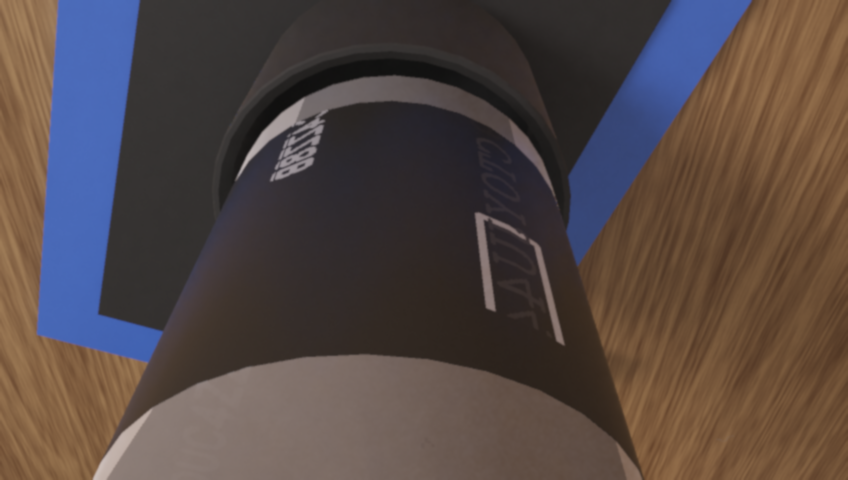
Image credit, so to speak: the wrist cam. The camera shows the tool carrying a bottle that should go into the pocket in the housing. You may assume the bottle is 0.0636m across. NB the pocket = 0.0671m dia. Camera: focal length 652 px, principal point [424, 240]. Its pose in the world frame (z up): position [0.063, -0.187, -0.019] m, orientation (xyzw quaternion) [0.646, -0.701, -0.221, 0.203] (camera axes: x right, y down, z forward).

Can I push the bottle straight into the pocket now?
Yes. It's lined up and straight, so slide it straight in.
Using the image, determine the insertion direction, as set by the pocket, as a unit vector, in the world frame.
[0.00, 0.00, -1.00]
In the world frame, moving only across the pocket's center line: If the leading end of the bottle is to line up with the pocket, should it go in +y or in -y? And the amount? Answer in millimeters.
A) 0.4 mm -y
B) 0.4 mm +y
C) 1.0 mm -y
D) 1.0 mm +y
D
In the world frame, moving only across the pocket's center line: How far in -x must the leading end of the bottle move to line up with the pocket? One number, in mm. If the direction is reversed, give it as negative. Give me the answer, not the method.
0.9
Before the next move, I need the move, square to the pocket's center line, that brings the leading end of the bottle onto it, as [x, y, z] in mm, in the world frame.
[-0.9, 1.0, 0.0]
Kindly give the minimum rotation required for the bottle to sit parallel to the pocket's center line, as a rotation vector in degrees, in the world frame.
[0, 0, 0]
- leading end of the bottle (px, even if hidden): [396, 222]
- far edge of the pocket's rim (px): [384, 337]
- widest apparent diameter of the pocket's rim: 326 px
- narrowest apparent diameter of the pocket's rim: 273 px
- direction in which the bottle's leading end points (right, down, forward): [0.00, -0.57, 0.82]
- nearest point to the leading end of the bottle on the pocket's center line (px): [391, 226]
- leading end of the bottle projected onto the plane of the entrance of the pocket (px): [396, 215]
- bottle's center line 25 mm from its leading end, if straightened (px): [391, 302]
